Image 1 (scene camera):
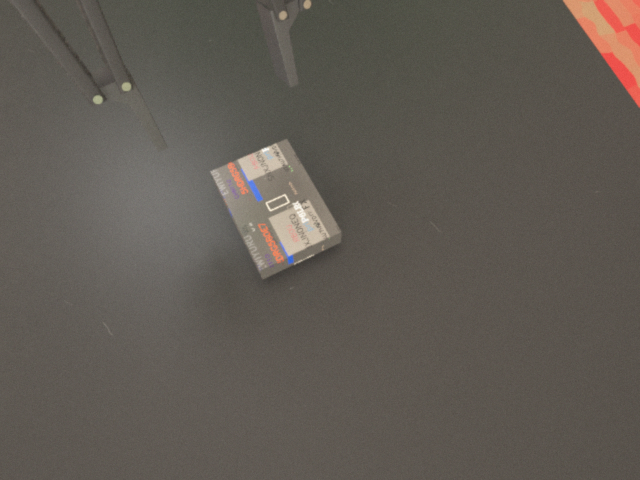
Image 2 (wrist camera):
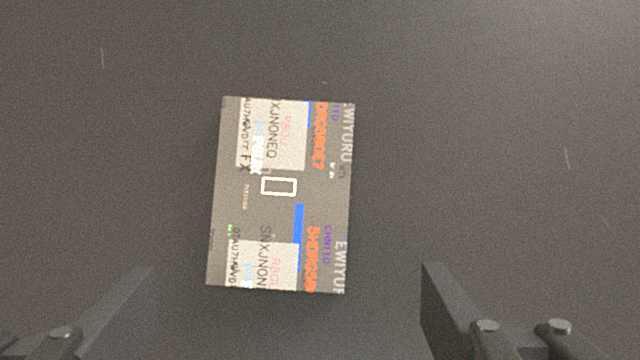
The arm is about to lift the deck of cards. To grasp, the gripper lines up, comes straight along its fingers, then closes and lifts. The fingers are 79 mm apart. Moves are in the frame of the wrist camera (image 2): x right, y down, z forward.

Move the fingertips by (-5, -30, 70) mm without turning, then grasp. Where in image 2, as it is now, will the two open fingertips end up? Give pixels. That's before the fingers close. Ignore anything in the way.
(198, 191) and (378, 189)

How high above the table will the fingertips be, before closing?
10 mm

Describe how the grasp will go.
It's held firmly, and lifts cleanly.
